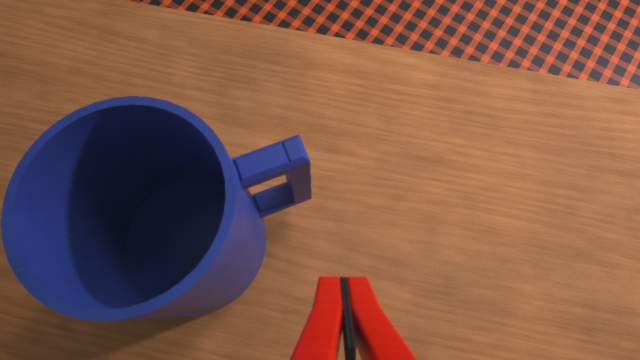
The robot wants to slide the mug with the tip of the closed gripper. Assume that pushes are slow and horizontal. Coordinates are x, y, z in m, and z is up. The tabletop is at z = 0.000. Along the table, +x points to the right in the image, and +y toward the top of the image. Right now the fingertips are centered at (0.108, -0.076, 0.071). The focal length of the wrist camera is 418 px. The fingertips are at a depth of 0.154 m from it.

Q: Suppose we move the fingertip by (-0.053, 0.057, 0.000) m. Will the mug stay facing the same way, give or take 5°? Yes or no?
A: No

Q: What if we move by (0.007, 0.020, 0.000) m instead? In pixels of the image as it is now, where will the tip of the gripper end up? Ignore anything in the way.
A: (359, 235)

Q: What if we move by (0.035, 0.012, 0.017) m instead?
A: (448, 249)

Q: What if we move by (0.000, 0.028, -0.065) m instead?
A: (333, 240)

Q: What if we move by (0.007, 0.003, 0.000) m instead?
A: (361, 280)

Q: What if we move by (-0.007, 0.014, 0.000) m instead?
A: (323, 250)

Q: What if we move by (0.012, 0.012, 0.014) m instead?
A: (378, 252)

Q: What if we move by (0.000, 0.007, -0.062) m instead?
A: (335, 280)
